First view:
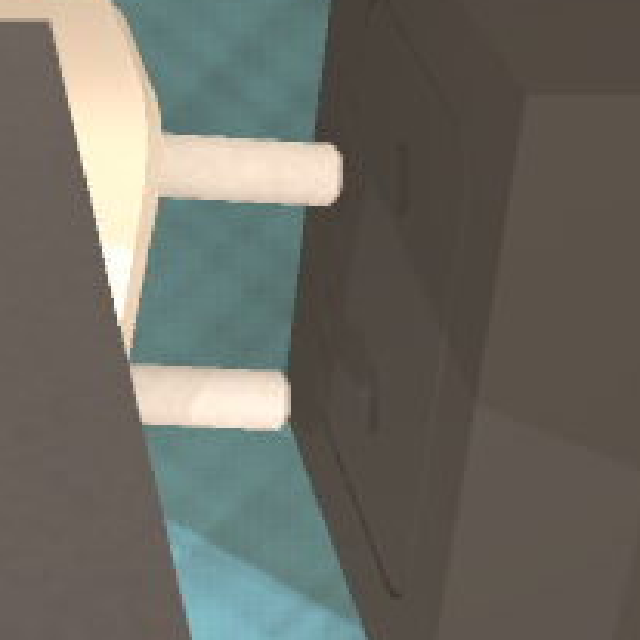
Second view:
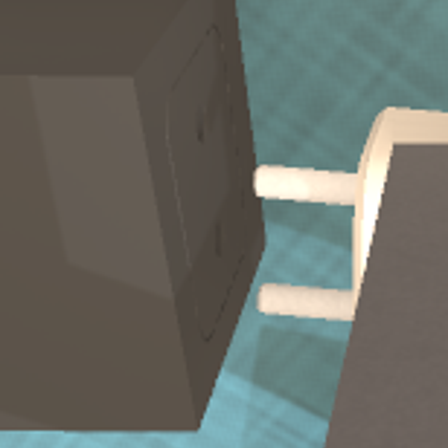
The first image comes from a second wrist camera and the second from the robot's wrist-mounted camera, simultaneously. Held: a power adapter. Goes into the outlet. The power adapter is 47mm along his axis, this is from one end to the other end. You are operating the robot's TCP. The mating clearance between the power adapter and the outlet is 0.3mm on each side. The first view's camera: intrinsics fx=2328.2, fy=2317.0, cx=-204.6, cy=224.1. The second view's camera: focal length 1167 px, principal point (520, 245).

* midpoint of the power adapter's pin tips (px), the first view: (309, 291)
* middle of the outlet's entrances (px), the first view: (385, 291)
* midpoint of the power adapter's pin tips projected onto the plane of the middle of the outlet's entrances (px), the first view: (420, 291)
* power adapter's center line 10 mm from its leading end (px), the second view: (329, 247)
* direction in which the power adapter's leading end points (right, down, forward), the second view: [-1.00, -0.09, -0.01]
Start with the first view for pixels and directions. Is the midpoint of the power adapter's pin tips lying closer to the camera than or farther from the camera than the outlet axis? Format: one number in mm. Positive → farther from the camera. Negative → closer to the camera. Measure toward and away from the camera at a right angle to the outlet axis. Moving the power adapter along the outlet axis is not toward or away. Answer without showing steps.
-9.7
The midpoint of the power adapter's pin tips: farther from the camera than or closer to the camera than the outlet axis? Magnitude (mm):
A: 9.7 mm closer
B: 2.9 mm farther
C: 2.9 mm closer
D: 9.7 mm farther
A
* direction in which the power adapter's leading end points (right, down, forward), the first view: [1.00, 0.05, 0.08]
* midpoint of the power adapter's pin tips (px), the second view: (258, 240)
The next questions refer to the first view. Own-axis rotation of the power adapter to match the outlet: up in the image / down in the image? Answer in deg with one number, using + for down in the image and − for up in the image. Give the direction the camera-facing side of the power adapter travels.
-2.2
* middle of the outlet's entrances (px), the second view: (211, 182)
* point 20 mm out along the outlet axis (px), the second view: (349, 183)
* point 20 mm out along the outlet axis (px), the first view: (121, 290)
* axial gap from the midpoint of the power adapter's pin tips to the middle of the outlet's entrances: 7.9 mm
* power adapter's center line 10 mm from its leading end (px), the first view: (172, 284)
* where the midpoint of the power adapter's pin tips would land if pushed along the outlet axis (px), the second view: (201, 240)
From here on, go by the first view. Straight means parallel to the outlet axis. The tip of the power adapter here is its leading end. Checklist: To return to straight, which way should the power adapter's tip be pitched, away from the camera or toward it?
The tip should be pitched 4.2° toward the camera.
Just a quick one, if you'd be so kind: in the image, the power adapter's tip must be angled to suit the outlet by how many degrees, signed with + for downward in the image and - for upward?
-2.9°
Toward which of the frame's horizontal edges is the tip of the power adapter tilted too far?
Toward the bottom edge
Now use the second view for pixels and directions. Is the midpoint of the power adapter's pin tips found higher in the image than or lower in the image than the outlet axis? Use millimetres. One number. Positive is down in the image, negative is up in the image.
+8.3
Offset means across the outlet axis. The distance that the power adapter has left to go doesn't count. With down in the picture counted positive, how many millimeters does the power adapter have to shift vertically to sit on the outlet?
-8.3 mm
